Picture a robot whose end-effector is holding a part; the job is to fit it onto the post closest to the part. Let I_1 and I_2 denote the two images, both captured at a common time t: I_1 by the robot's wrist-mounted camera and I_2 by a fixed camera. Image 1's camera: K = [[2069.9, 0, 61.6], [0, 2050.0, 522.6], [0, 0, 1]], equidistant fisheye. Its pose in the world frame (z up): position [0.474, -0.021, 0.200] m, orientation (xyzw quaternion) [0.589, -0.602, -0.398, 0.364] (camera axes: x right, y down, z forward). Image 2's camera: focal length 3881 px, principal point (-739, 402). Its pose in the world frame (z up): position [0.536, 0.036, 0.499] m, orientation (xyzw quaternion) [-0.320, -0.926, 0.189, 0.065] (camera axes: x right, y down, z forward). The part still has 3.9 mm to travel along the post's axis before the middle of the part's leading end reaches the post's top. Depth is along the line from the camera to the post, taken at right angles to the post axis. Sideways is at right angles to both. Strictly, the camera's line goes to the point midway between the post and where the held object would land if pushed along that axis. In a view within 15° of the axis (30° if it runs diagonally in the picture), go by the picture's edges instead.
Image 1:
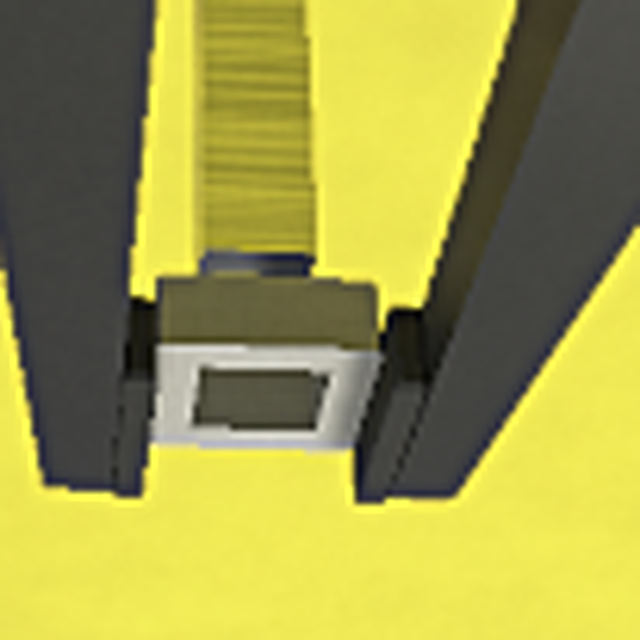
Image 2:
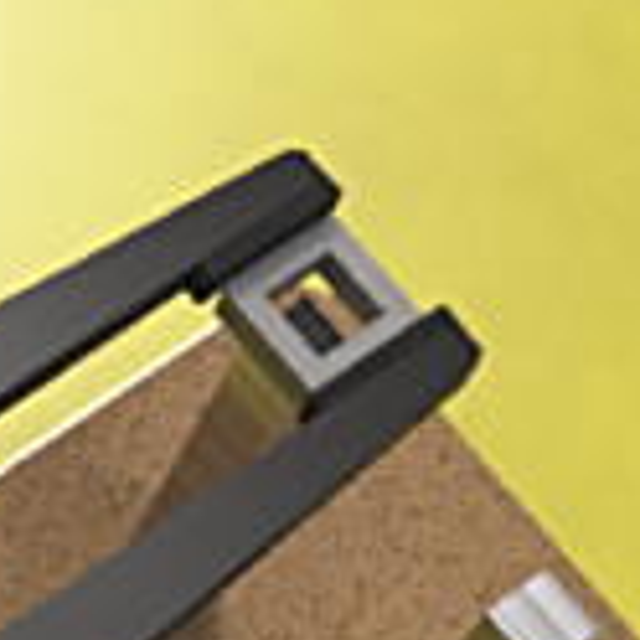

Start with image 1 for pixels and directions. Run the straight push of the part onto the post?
Yes. It's lined up and straight, so push it straight on.
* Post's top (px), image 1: (254, 281)
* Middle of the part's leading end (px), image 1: (257, 329)
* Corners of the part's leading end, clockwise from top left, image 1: (156, 269), (379, 277), (348, 383), (144, 377)
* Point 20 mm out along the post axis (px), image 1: (257, 532)
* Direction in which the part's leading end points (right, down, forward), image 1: [0.02, -0.91, 0.42]
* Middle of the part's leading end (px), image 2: (311, 327)
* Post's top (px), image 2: (302, 343)
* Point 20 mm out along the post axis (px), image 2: (350, 264)
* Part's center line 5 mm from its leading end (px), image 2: (322, 307)
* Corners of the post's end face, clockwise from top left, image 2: (247, 334), (306, 295), (357, 352), (298, 393)
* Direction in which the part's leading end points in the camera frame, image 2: [0.01, 0.40, 0.92]
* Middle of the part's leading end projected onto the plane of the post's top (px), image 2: (302, 341)
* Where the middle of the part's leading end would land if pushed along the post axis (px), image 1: (256, 283)

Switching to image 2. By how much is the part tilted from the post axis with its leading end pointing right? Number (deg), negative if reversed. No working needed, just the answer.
1
